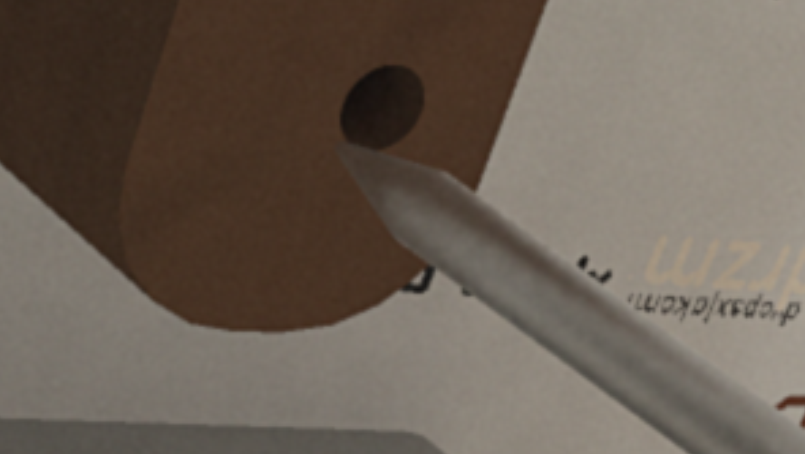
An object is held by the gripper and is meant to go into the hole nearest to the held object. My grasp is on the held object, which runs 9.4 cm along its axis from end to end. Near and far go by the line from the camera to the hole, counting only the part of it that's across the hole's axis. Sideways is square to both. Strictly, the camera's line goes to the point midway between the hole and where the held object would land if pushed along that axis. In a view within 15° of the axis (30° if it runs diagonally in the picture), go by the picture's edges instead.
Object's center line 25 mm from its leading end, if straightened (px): (680,422)
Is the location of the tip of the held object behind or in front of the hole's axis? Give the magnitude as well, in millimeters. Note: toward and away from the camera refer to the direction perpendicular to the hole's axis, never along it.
In front, 2 mm
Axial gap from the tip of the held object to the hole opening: 2 mm
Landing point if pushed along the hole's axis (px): (316,128)
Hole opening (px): (382,108)
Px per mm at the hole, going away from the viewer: 15.8
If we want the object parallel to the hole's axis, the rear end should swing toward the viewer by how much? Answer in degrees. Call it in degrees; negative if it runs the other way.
5.4
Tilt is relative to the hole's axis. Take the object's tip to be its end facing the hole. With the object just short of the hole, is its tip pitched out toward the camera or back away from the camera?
Out toward the camera
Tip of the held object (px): (339,146)
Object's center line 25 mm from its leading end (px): (719,422)
